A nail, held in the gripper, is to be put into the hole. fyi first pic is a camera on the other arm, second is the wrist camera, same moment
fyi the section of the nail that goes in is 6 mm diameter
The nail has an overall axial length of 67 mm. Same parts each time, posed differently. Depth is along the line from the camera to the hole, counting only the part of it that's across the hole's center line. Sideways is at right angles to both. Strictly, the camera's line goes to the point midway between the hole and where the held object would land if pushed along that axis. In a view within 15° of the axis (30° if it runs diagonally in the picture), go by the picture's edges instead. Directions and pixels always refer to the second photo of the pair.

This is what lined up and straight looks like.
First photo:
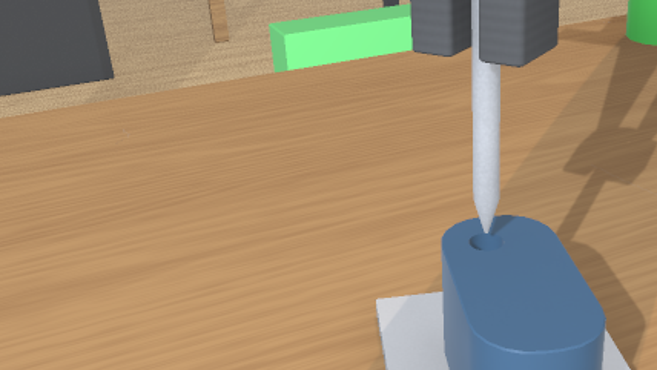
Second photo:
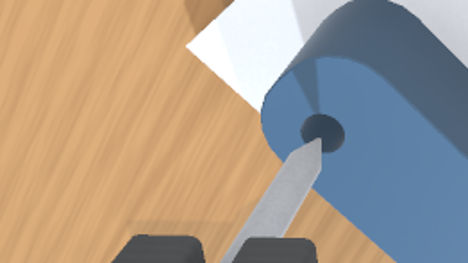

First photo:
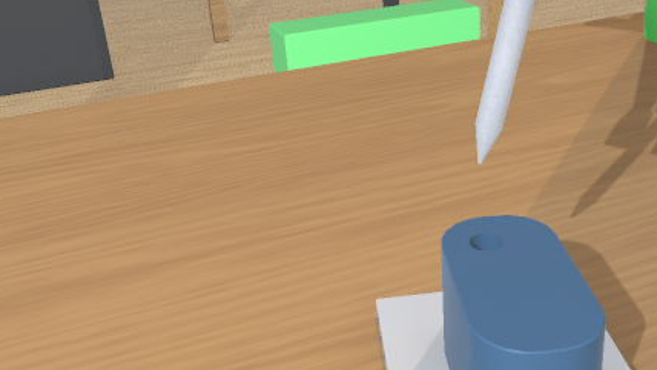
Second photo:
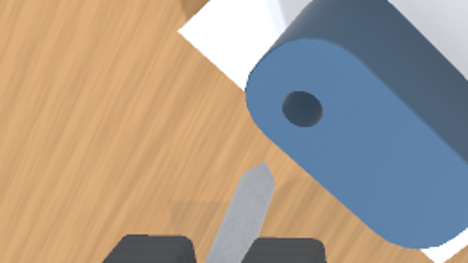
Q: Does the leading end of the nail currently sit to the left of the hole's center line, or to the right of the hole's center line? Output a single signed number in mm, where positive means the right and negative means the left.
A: 0.0
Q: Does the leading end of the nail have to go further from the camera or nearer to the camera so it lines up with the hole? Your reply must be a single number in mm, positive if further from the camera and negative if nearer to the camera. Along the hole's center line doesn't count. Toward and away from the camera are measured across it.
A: -1.6
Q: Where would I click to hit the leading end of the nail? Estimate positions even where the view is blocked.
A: [264, 164]
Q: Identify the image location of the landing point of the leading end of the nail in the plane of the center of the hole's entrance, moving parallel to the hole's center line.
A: [298, 114]
